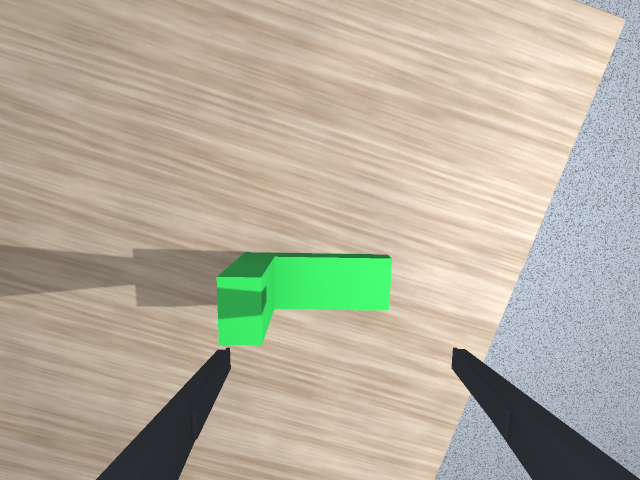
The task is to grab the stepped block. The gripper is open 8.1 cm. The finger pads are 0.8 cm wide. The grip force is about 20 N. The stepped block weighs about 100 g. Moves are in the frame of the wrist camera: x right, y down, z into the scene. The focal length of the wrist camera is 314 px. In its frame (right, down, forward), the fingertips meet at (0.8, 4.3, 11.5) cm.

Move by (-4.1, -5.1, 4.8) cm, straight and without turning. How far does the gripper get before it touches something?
All the way

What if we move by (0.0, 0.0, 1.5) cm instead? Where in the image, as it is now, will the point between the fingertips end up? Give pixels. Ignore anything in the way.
(339, 344)

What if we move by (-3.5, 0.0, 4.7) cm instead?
(267, 323)

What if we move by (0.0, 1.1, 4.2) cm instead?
(336, 349)

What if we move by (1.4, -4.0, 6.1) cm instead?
(359, 245)

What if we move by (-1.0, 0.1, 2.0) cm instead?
(316, 344)

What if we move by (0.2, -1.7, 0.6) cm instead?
(345, 307)

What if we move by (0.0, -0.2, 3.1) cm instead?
(337, 327)
